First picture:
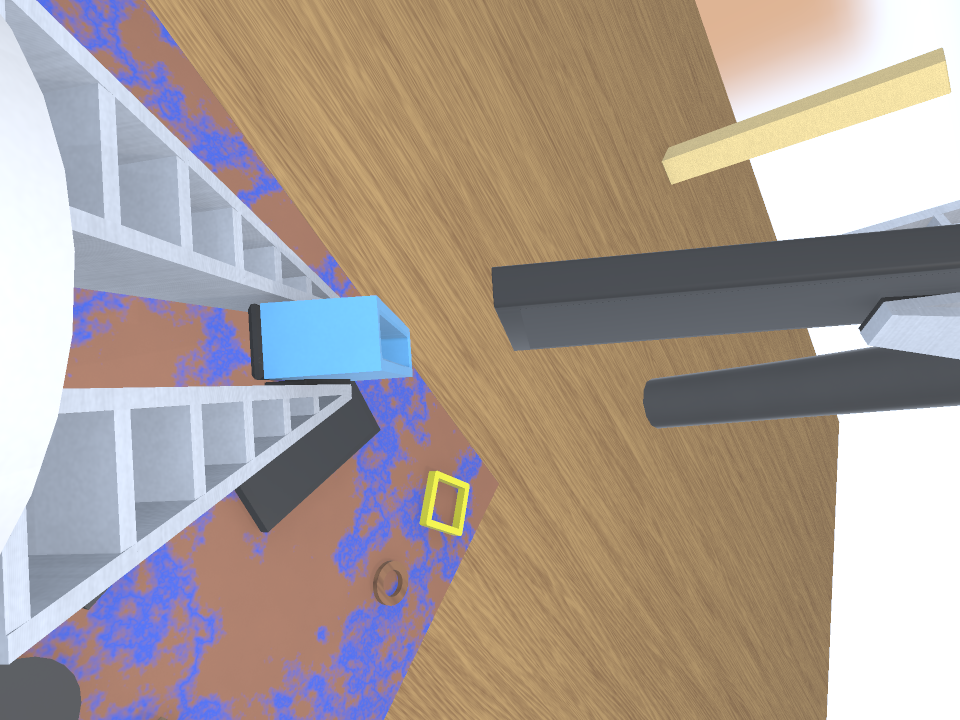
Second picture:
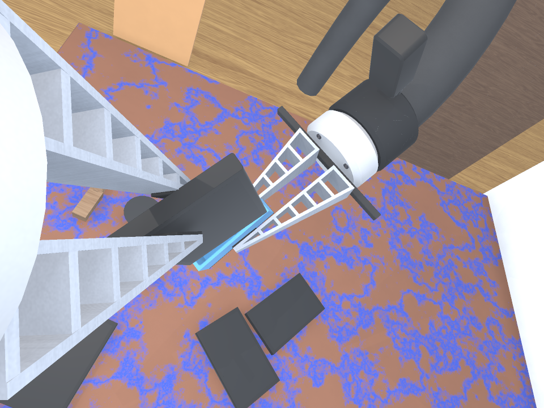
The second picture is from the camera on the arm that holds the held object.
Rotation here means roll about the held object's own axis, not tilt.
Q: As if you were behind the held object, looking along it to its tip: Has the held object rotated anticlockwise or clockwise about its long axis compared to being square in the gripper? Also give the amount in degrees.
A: 30 deg anticlockwise
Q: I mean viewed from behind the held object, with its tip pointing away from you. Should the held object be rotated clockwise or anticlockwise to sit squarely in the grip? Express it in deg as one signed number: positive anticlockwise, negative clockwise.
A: -30
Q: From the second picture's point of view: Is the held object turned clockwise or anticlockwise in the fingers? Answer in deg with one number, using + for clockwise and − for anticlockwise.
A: -30
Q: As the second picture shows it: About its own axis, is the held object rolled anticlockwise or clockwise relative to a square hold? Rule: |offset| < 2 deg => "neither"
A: anticlockwise
